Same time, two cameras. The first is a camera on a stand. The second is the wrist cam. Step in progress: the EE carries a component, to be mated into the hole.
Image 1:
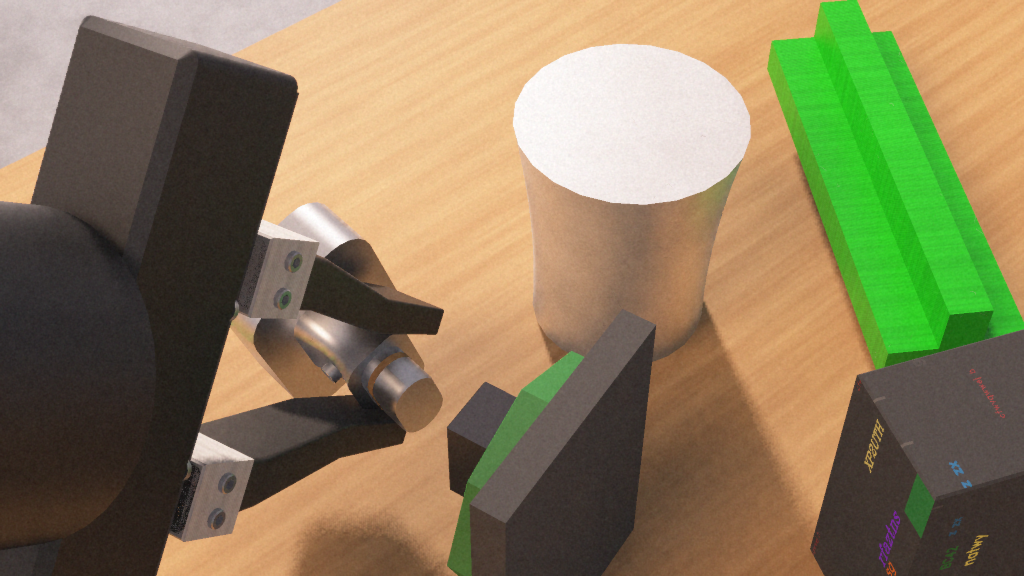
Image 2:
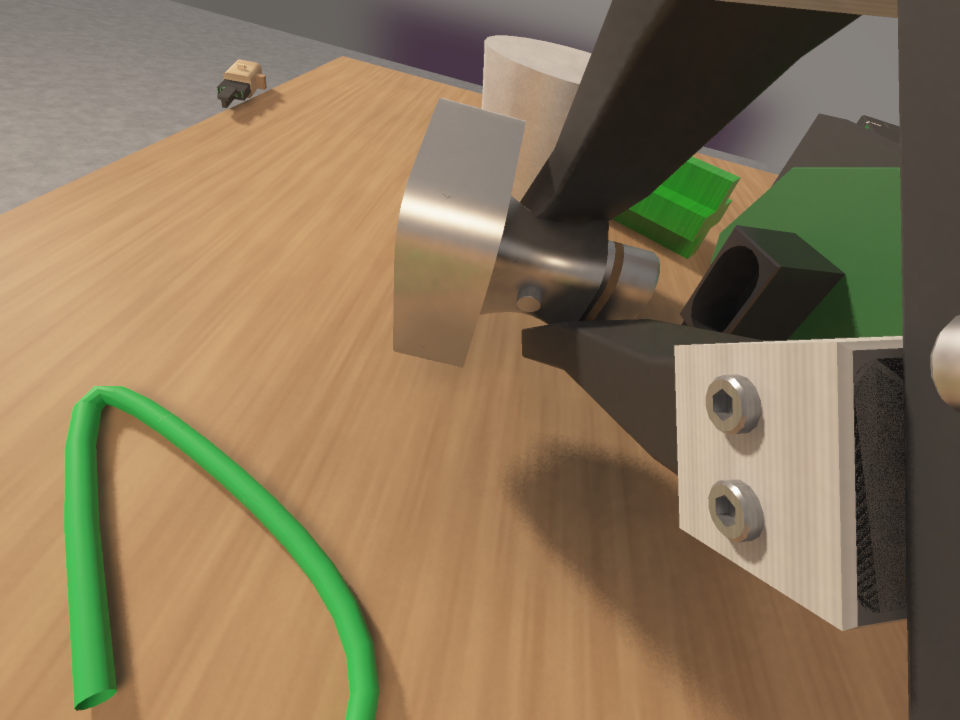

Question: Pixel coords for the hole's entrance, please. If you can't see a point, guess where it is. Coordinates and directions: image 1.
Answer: [466, 435]
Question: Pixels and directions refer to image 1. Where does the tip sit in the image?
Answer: [419, 405]
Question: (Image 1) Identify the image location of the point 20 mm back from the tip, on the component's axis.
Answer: [368, 357]
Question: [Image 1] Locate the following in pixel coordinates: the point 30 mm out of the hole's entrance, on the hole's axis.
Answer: [363, 381]
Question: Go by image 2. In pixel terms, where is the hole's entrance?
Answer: [722, 293]
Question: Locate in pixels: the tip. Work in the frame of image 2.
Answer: [637, 294]
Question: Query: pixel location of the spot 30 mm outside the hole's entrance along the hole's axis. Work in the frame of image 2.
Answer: [599, 282]
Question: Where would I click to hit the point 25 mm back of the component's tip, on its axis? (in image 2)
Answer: [530, 267]
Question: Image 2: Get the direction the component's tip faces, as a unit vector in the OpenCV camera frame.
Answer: [0.97, 0.23, 0.07]
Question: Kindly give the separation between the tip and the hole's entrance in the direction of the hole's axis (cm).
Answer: 1.68
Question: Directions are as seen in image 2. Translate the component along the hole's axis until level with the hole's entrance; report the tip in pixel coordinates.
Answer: [700, 299]
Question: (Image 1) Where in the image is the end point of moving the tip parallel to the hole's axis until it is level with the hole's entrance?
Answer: [476, 435]
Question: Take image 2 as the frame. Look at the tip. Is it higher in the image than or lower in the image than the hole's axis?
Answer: Lower
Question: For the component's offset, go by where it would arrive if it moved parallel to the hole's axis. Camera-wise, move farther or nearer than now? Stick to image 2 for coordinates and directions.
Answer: Nearer
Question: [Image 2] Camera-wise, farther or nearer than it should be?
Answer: Farther
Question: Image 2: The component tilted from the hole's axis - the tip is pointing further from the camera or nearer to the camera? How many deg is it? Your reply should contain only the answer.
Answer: 12° nearer
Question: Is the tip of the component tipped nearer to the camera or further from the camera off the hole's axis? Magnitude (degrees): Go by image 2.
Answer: 12° nearer
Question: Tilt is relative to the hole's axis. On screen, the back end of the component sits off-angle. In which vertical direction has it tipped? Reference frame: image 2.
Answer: Up
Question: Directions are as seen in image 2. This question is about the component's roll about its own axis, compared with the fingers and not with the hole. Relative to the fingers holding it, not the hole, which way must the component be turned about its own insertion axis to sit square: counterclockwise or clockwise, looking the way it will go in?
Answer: Clockwise
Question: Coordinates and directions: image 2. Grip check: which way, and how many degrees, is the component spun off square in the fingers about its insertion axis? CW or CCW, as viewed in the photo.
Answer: CCW 31°
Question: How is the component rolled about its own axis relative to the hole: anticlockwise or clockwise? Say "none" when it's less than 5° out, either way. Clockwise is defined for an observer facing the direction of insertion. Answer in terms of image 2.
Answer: Clockwise
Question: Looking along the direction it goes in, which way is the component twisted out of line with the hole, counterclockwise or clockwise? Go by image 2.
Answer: It's twisted 18° clockwise out of line.
